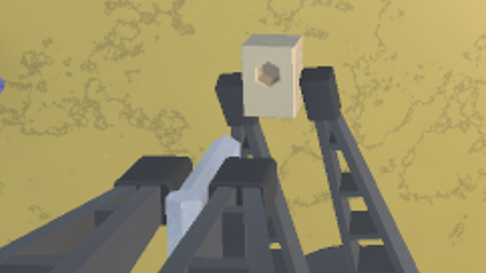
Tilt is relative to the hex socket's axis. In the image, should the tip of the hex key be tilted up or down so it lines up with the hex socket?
up
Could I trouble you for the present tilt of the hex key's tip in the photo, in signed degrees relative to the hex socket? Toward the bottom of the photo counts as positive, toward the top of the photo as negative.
+6°
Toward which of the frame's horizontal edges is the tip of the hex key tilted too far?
Toward the bottom edge
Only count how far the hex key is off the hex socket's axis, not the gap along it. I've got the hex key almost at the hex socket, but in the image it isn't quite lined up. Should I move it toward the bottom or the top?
top
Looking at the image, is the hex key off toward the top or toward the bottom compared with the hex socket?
It's off toward the bottom of the image.
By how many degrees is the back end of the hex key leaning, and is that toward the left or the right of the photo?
5°, toward the right.
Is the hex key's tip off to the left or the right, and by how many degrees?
The left, 5°
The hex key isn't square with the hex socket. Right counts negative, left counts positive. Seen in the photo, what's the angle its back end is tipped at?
-5°
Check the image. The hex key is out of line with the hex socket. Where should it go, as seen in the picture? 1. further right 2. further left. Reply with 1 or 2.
2
